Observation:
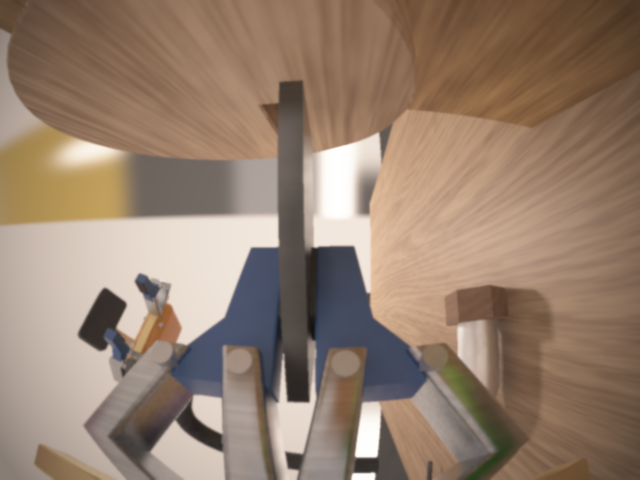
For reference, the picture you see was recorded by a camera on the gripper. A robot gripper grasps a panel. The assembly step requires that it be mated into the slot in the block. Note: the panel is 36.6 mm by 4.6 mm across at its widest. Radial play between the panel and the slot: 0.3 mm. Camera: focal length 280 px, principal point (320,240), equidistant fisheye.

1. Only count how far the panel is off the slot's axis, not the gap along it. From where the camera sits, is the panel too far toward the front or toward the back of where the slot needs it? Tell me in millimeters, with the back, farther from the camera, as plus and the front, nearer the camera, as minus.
-24.5 mm

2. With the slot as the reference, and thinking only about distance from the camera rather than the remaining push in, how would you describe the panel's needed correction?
Further from the camera

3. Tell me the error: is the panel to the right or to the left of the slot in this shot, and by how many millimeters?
To the right, 4.7 millimeters

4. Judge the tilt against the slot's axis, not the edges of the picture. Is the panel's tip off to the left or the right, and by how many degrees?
The left, 2°

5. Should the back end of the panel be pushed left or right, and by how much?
Left, 2°

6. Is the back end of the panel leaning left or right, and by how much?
Right, 2°

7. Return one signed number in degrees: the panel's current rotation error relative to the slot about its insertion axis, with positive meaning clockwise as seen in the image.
3
